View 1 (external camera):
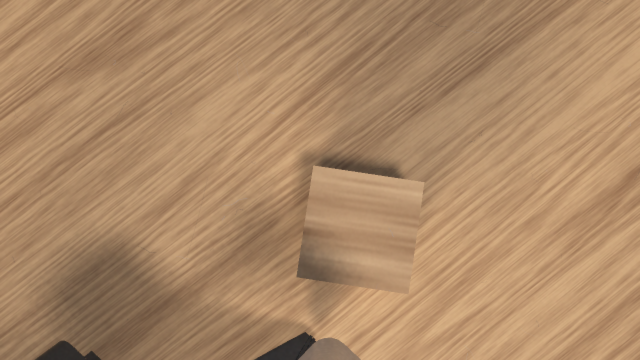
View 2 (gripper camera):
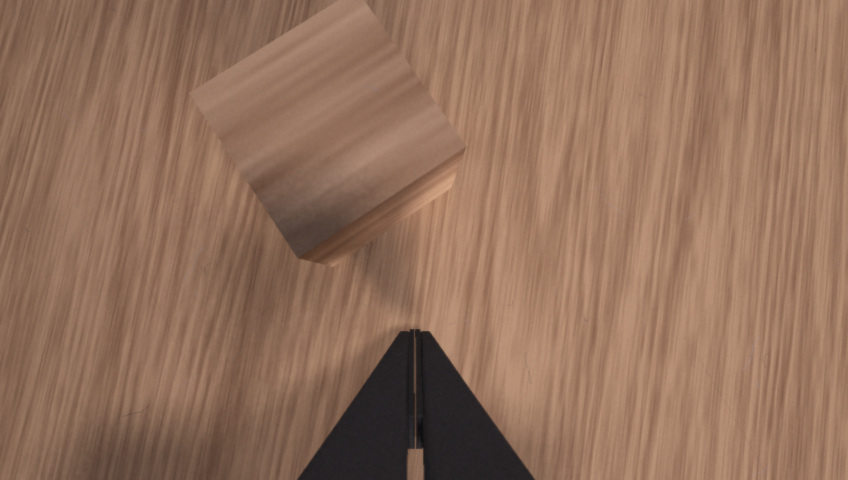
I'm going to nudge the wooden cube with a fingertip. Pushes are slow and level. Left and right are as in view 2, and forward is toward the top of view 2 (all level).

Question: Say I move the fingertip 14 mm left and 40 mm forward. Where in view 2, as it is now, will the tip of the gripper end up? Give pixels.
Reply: (367, 207)

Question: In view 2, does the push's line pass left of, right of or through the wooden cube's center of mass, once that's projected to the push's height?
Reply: Through it

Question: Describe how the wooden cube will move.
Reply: It slides along with almost no turn.
